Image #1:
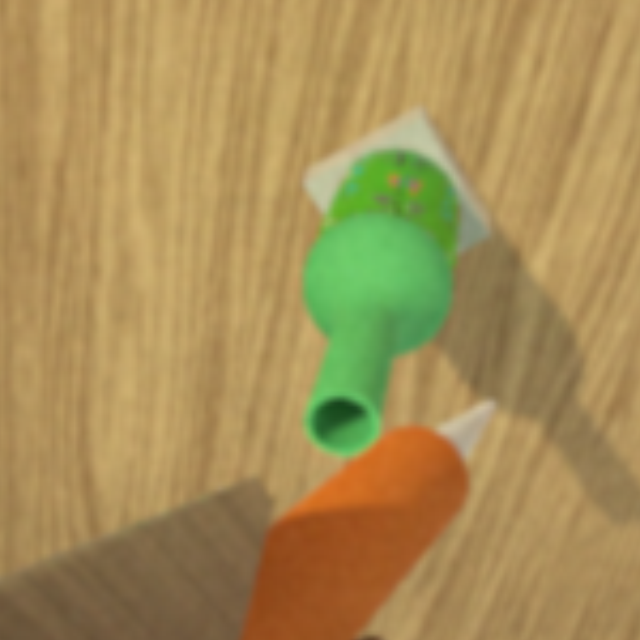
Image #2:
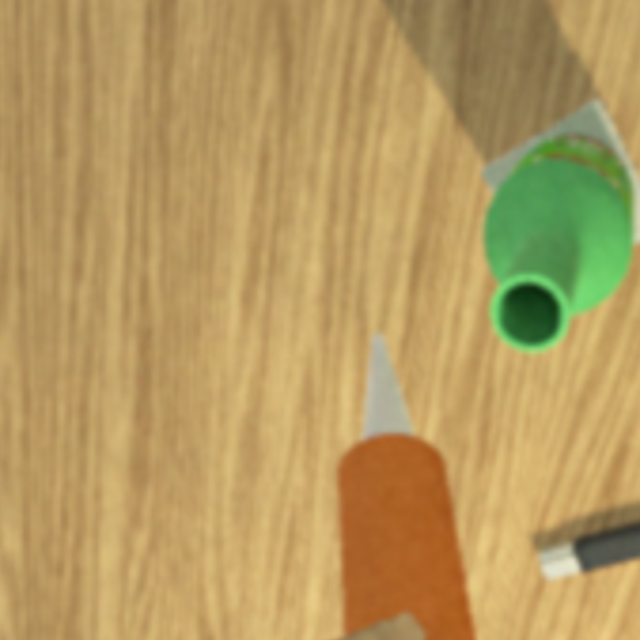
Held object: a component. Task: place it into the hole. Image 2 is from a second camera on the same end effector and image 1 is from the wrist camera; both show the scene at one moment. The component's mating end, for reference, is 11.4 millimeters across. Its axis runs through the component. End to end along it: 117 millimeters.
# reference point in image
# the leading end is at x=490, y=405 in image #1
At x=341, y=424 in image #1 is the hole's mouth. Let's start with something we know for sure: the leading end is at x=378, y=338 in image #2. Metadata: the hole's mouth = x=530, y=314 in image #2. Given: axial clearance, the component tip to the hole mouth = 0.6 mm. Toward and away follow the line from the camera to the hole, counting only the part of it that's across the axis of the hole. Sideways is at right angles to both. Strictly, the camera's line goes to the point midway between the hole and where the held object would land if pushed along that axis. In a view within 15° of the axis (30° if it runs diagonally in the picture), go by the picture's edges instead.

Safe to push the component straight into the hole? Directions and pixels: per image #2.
Not yet. Swing the component's tail end 21 degrees left and 3 degrees toward the camera, pivoting on its leading end. Move the component 23.6 mm right and 22.9 mm toward the camera. Then push it straight in.
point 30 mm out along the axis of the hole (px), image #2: x=511, y=362
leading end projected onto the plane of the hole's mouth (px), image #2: x=378, y=337
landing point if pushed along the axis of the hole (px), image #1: x=490, y=403
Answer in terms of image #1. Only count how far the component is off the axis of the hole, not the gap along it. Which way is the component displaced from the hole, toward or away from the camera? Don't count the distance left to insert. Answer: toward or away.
toward
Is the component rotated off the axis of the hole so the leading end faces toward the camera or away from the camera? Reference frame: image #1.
away
